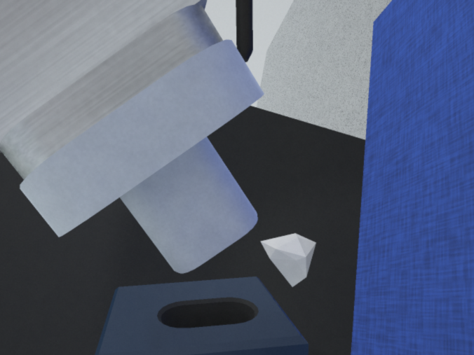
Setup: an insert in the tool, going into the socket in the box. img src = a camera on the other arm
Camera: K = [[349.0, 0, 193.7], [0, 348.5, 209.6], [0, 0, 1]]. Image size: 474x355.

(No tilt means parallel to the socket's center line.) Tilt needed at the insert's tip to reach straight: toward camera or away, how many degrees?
Toward, 4°
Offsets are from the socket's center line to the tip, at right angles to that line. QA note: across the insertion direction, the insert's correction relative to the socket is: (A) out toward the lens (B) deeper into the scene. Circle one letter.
B
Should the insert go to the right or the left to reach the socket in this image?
The left
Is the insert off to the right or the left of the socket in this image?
The right
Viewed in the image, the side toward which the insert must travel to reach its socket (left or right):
Left
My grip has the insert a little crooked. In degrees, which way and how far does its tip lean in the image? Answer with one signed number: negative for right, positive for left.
-32°
